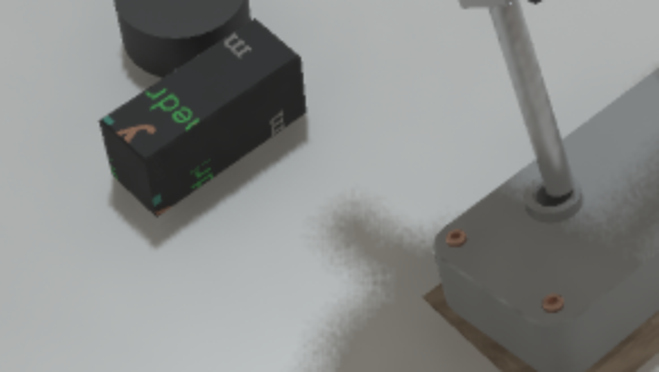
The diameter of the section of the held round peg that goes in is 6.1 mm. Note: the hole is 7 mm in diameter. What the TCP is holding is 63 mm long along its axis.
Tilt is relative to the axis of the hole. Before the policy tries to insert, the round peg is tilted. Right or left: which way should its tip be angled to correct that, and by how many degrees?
Left, 5.4 degrees
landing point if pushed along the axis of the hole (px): [561, 192]
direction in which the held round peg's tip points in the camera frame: [0.23, 0.79, 0.56]
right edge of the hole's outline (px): [569, 189]
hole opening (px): [552, 192]
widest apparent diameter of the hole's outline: 35 px
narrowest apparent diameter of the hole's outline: 23 px
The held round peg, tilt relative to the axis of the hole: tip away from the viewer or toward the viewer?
toward
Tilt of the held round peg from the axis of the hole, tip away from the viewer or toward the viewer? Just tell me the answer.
toward
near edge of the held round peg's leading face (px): [561, 195]
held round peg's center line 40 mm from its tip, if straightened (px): [530, 29]
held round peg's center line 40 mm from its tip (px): [508, 20]
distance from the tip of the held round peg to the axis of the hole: 1.8 mm
